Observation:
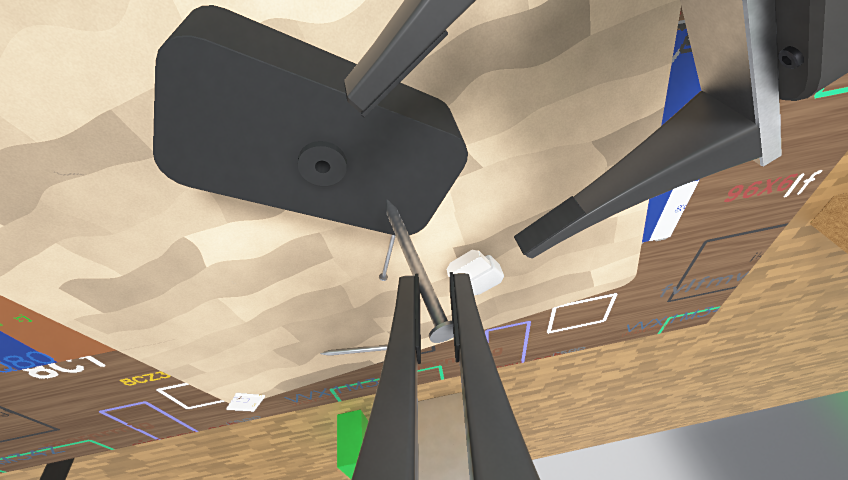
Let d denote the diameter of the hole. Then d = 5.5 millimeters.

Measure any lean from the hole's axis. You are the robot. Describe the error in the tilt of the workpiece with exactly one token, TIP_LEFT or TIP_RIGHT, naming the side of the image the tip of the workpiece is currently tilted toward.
TIP_LEFT

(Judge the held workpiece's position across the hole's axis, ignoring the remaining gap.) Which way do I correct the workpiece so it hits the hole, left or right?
left

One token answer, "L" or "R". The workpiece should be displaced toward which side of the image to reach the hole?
L

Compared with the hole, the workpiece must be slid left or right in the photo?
Left

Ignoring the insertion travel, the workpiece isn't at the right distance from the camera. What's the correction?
Bring it closer to the camera.

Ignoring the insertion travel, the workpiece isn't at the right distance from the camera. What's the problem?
It's too far from the camera.
